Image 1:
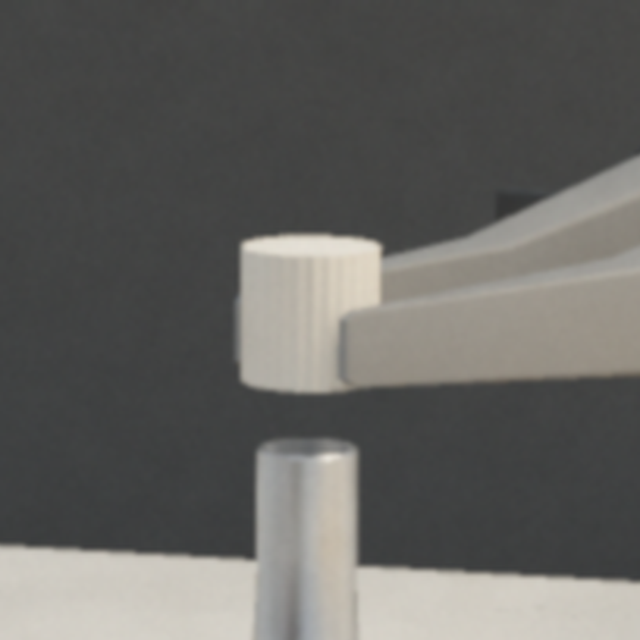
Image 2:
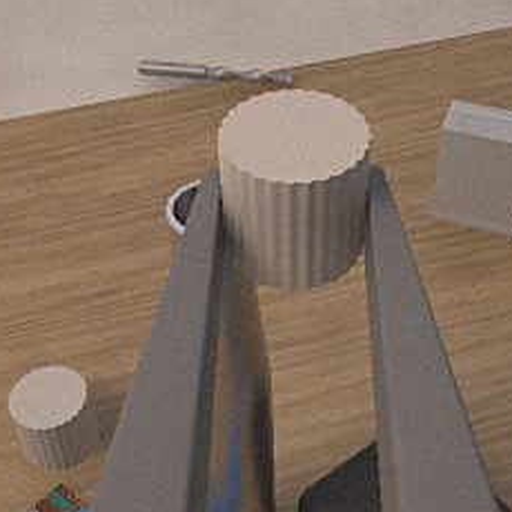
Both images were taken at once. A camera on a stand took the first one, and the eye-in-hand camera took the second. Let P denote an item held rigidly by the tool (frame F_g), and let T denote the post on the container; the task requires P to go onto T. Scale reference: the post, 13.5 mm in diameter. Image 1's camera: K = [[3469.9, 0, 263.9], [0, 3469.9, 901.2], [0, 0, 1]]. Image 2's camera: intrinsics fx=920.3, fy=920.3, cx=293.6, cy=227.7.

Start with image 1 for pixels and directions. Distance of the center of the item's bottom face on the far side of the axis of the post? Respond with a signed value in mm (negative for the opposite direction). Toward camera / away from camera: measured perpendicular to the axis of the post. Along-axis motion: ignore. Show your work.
Image 1: leading end at [309, 379], post at [307, 447]
Image 2: leading end at [294, 239], post at [208, 207]
Let g be the gap along the axis, d the offset away from image 1's camera, and s the offset to the right in image 1
s ≈ 0.2 mm
In image 1 it looks 9.4 mm out along the axis: 0.98 g + 0.19 d = 9.4
In image 2 it looks -5.4 mm out along the axis: 0.74 g - 0.53 d - 0.42 s = -5.4
Solving: g = 6.0 mm, d = 18.4 mm
So: 18.4

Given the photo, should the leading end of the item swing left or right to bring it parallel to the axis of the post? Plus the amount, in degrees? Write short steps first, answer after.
Leading end at [309, 379]
10 mm back along its center line: [310, 307]
If it were straight, that would be at [310, 307]
The difference has a component of 0.0 px left
At about 7.25 px/mm, that's 0.0 / 7.25 = 0.0 mm
Its upper end leans asin(0.0 / 10) = 0° that way
So: 0 degrees
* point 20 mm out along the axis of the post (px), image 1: [309, 298]
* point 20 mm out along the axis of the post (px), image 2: [199, 99]
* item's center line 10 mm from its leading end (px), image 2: [294, 184]
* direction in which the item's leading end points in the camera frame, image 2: [0.00, 0.72, 0.69]
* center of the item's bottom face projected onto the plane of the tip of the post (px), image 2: [294, 269]
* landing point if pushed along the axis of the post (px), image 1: [309, 422]
